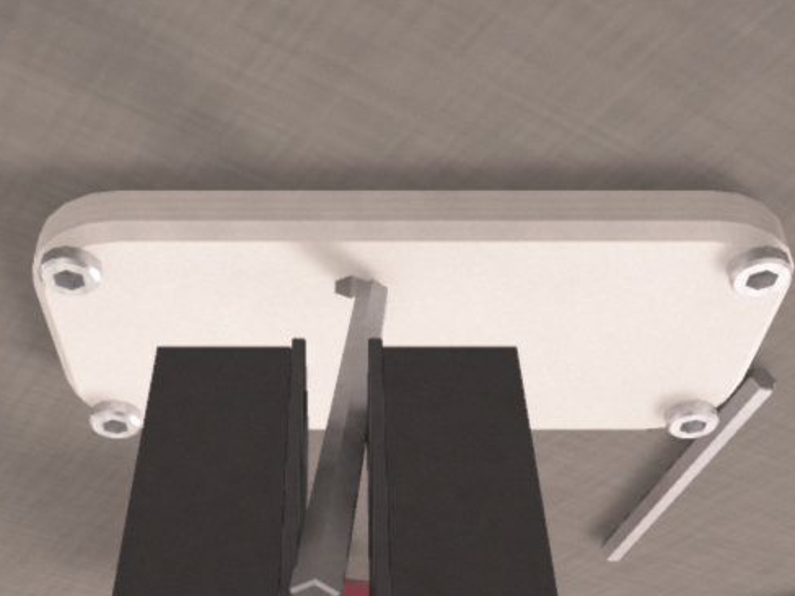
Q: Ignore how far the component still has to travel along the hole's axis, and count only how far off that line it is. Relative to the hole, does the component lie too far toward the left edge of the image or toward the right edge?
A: It lies too far toward the right edge.
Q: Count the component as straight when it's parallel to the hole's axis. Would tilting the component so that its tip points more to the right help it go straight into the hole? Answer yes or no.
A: no
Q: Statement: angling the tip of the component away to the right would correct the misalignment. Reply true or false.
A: false
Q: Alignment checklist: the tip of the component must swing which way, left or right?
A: left
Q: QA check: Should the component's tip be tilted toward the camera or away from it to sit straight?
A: The tip should be tilted 30° toward the camera.
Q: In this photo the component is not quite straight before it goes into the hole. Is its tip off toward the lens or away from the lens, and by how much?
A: Away from the lens, 30°
